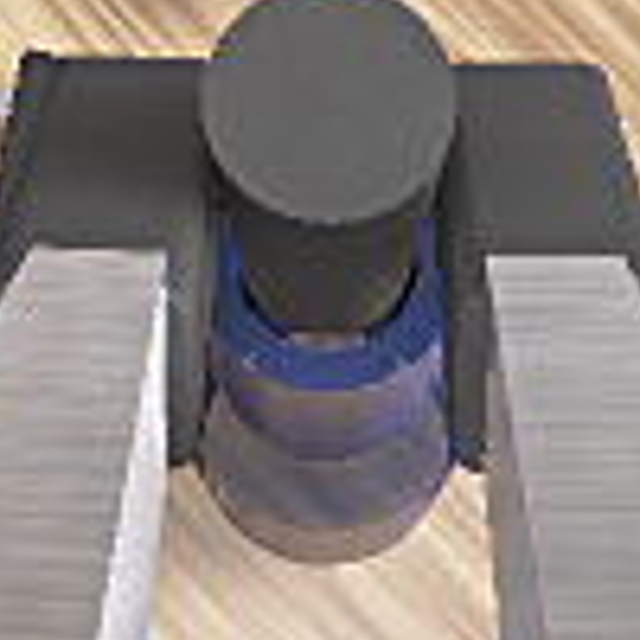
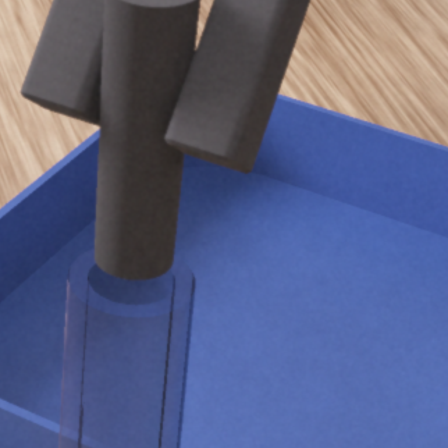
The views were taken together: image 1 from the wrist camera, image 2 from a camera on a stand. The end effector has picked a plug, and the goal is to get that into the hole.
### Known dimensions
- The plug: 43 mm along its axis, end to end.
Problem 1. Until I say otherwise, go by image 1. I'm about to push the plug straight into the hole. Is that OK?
Yes. It's lined up and straight, so push it straight in.
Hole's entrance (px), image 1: (325, 262)
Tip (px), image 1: (325, 254)
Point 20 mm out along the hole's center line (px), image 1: (326, 203)
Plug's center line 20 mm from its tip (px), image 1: (327, 194)
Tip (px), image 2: (133, 257)
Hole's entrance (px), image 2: (131, 279)
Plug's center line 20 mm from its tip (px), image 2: (142, 137)
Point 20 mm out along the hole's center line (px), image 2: (140, 160)
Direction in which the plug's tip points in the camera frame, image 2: [-0.04, 0.88, 0.47]
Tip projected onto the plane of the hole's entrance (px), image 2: (132, 278)
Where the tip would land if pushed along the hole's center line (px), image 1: (325, 264)
